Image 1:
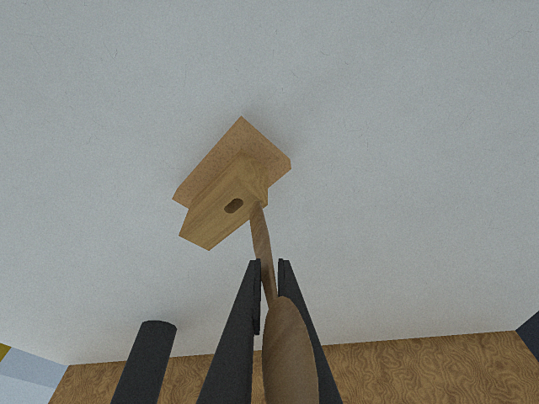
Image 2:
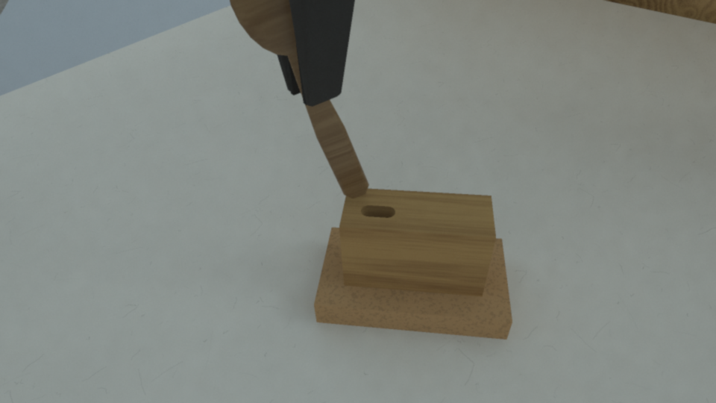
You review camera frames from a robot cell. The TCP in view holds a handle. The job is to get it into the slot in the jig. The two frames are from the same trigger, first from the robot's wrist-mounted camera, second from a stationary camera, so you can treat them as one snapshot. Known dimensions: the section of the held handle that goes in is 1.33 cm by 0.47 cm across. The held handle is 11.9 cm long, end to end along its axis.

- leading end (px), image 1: (254, 206)
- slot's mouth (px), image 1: (233, 206)
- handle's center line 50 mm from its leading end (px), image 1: (263, 254)
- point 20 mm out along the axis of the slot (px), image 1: (229, 228)
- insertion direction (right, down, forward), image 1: [0.00, -0.66, 0.75]
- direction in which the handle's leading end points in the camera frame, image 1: [-0.15, -0.45, 0.88]
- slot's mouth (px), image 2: (378, 211)
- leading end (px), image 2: (358, 194)
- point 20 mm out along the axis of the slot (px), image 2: (377, 178)
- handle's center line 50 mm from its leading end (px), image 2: (321, 112)
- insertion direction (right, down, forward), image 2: [0.03, 0.74, 0.68]
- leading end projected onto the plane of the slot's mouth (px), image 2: (358, 196)
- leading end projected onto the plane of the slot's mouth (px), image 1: (254, 205)
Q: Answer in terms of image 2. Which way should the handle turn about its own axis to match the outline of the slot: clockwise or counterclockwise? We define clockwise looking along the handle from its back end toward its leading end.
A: clockwise
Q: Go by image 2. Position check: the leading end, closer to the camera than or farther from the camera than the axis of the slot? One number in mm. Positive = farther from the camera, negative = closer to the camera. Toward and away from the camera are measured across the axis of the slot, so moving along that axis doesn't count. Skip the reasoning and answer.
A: 10.8
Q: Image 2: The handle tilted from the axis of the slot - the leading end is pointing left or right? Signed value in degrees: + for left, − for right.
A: -16
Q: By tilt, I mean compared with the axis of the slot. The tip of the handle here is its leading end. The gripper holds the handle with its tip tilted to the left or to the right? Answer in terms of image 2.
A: The tip is tilted to the right.
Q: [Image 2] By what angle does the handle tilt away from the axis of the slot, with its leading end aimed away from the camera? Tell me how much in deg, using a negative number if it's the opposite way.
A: 1
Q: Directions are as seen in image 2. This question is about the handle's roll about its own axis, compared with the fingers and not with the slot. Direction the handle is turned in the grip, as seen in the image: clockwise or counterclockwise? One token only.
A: clockwise
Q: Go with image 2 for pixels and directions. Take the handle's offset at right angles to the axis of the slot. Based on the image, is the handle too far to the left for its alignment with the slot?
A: Yes
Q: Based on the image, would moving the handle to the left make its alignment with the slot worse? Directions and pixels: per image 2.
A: Yes
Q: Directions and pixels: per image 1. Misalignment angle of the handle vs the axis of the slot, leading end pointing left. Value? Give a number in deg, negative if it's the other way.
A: 6
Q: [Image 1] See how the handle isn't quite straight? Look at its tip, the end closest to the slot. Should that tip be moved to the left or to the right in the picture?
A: Right
